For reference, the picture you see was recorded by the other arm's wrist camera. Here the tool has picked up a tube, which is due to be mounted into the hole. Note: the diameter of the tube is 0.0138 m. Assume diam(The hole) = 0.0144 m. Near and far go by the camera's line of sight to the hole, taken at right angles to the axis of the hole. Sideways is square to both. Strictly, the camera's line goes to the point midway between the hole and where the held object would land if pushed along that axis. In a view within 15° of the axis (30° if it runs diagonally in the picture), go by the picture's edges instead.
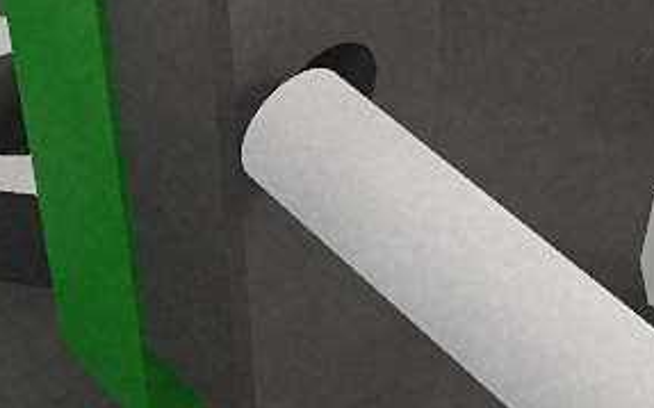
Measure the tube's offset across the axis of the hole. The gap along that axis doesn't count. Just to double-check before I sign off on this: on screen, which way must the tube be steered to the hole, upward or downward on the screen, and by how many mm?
Upward, 4 mm
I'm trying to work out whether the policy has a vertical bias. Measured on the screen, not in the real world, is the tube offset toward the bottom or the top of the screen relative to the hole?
Bottom
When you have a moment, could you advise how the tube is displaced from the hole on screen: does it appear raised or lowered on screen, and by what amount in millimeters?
Lowered, 4 mm
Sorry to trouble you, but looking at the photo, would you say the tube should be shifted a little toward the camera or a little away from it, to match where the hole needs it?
away
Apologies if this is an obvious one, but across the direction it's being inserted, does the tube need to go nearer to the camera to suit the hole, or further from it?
further
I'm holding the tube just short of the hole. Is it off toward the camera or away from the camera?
It's off toward the camera.
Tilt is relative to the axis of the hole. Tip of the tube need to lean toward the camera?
No
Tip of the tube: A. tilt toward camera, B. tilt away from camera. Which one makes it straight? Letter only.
B
